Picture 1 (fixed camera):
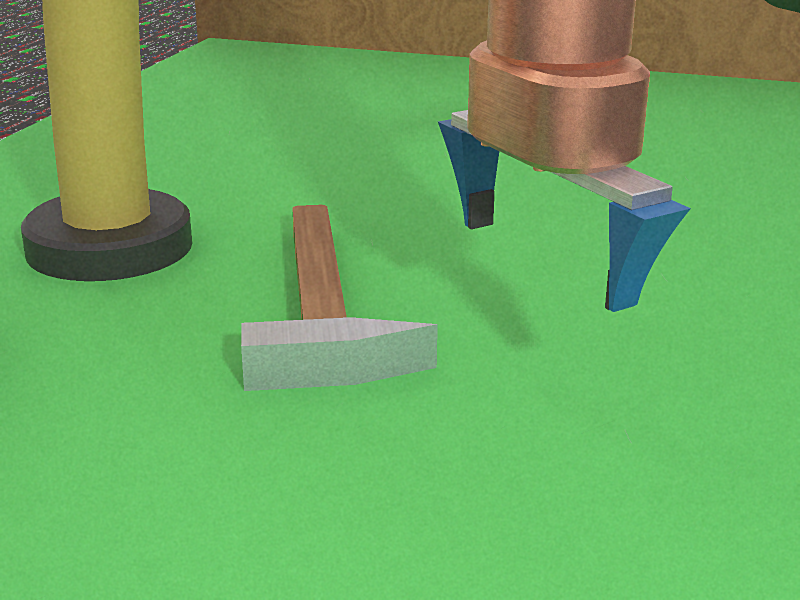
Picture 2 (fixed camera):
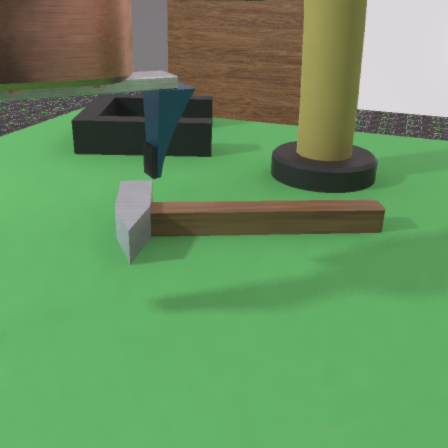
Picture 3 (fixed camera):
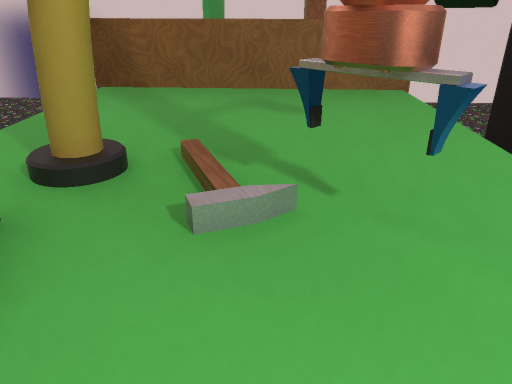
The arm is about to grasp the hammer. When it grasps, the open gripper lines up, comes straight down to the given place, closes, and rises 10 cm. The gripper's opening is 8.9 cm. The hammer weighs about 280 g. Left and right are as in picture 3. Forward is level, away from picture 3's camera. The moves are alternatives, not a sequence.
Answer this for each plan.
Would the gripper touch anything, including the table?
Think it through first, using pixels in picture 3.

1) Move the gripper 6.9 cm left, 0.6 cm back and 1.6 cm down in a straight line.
Path of the gripper's tip: (367, 138) to (269, 163)
Height above the table: 6.1 cm to 4.5 cm
Nothing is in the way.
Answer: No.

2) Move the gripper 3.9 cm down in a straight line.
Path of the gripper's tip: (367, 138) to (361, 189)
Height above the table: 6.1 cm to 2.2 cm
Nothing is in the way.
Answer: No.
